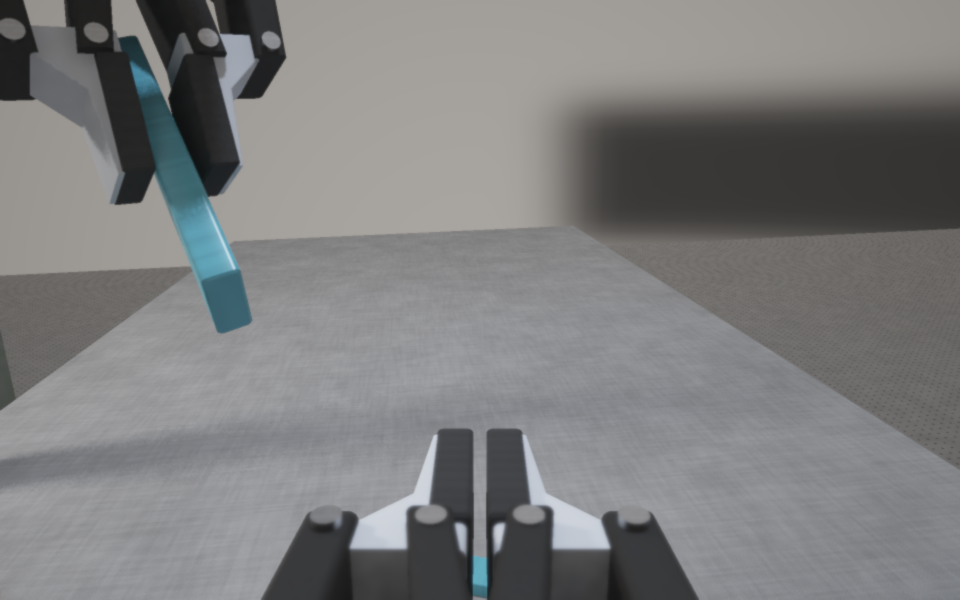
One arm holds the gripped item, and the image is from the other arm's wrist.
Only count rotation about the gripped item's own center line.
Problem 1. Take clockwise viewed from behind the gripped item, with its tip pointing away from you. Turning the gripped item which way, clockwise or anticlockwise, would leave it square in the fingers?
Anticlockwise
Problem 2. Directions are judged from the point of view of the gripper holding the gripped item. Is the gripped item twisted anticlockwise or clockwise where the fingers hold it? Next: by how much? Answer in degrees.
Clockwise, 14.9 degrees
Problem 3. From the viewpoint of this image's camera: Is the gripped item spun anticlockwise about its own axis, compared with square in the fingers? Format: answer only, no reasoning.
Yes
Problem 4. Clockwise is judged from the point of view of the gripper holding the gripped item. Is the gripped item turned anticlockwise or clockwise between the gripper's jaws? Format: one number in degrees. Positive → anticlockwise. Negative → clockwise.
-14.9
